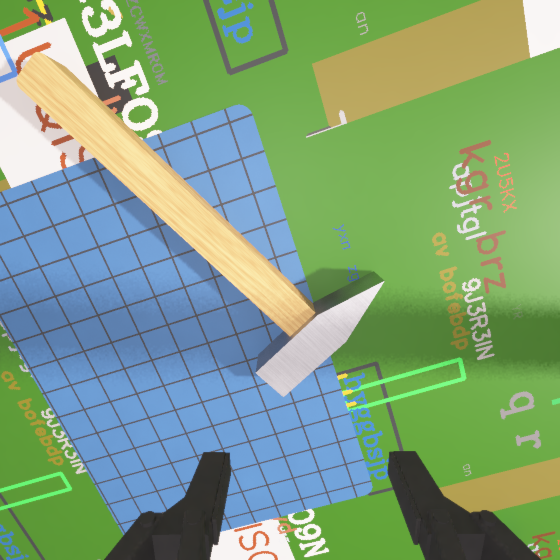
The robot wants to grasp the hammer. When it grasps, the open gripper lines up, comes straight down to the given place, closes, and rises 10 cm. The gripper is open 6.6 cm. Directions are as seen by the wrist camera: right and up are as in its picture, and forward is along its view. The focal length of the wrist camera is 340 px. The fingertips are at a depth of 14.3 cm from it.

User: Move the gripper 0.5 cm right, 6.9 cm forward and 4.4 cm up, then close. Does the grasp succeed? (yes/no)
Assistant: no

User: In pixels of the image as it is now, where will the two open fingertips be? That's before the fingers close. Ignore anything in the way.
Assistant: (254, 332) and (360, 331)
